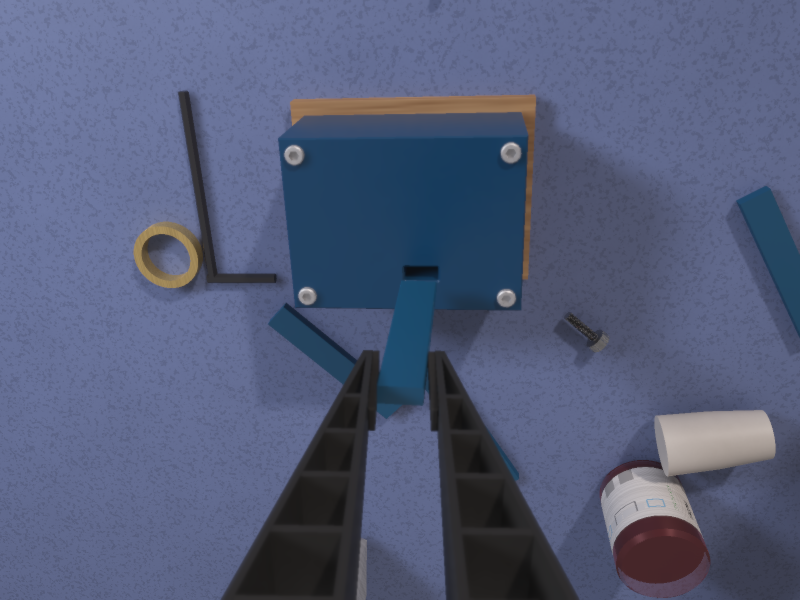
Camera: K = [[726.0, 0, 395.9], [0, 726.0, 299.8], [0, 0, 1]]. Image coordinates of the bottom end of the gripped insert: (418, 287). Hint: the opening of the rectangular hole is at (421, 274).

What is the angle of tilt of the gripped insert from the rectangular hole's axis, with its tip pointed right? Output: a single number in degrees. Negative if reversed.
-0.2
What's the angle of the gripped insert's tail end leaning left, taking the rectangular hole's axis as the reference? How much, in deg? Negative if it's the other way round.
-0.2
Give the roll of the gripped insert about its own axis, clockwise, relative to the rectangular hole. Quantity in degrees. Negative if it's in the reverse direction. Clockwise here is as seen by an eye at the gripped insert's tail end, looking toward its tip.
2.2
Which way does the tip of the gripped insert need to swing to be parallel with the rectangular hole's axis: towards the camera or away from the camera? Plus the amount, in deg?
towards, 1.0°
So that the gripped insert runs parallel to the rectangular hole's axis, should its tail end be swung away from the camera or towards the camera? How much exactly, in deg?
away, 1.0°
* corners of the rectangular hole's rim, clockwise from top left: (403, 266), (438, 267), (438, 281), (404, 280)
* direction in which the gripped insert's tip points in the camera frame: [0.09, -0.40, 0.91]
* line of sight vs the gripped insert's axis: 23.0°
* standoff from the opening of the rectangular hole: 12.5 mm
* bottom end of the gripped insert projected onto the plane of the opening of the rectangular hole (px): (421, 274)
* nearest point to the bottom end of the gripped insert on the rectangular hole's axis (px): (418, 288)
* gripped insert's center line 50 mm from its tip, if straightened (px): (405, 359)
